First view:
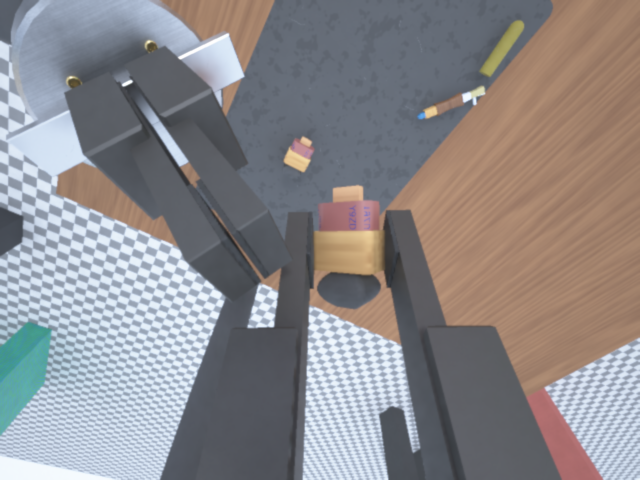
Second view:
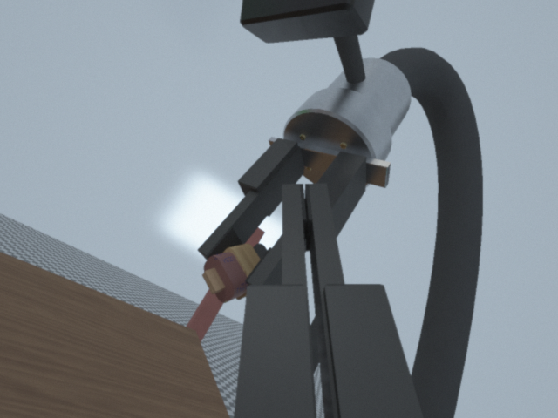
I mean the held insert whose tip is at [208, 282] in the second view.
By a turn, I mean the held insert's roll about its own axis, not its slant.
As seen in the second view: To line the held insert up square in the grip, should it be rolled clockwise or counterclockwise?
counterclockwise
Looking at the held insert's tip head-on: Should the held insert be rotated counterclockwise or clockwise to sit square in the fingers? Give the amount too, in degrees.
counterclockwise, 31.6 deg
